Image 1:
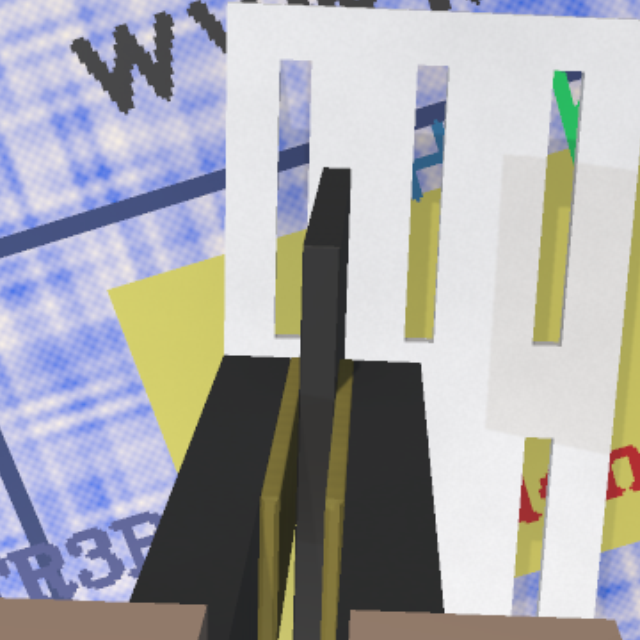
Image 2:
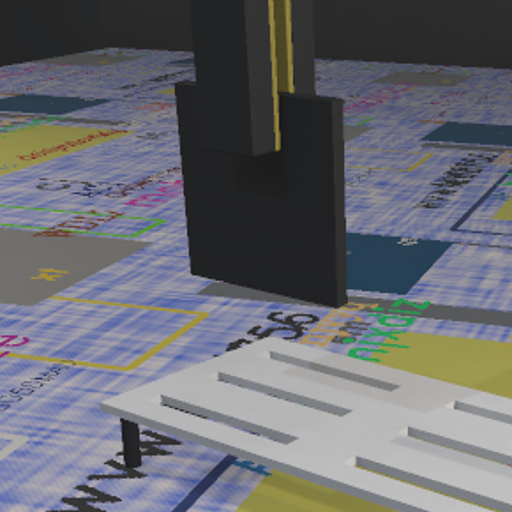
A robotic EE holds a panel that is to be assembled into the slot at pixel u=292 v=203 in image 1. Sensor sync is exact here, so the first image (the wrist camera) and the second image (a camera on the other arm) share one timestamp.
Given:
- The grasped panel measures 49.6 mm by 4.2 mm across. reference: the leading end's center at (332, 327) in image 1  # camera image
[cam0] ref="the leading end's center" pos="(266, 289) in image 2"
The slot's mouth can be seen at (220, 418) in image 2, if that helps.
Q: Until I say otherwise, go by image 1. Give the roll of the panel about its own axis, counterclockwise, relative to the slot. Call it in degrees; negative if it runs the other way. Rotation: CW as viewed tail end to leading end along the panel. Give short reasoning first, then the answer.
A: Across its leading end, its midline runs from (318, 326) to (345, 327)
Matched to the slot, that would run from (318, 326) to (345, 327)
So it's rolled about 0°
=> 0

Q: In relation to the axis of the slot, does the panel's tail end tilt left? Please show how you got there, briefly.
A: Leading end at (332, 327)
30 mm back along its center line: (323, 396)
If it were straight, that would be at (332, 397)
The difference has a component of 8.8 px left
At about 7.7 px/mm, that's 8.8 / 7.7 = 1.1 mm
Its tail end leans asin(1.1 / 30) = 2° that way, so its leading end points right
=> yes

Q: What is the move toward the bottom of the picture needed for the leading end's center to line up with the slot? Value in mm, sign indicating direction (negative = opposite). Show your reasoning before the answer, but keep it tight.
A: Leading end at (332, 327), slot at (292, 203)
Gap along the axis ≈ 36.9 mm
Pushed straight in, it lands at (332, 266)
Its miss has a component of 62.8 px toward the bottom of the picture
Scale that way ≈ 5.39 px/mm
Offset = 62.8 / 5.39 = 11.7 mm
=> -11.7

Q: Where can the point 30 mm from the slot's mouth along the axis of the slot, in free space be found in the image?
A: (286, 243)

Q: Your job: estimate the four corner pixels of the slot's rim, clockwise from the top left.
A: (279, 59), (311, 60), (304, 339), (274, 338)

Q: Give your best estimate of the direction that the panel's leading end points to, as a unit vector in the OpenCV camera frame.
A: [-0.01, -0.26, 0.96]

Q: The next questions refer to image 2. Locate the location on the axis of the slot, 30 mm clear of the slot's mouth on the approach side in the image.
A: (215, 313)

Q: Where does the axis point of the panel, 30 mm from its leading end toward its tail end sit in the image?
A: (259, 172)

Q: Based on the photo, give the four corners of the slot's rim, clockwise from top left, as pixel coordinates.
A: (146, 400), (160, 394), (299, 437), (286, 444)

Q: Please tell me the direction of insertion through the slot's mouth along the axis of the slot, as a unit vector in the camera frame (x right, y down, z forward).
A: [-0.02, 0.90, 0.43]

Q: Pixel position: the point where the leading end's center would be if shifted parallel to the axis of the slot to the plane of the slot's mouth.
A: (269, 419)

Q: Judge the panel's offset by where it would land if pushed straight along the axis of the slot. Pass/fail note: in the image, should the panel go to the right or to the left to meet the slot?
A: To the left

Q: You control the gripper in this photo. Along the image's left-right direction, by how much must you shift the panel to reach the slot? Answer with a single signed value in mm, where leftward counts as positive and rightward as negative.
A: +13.4 mm
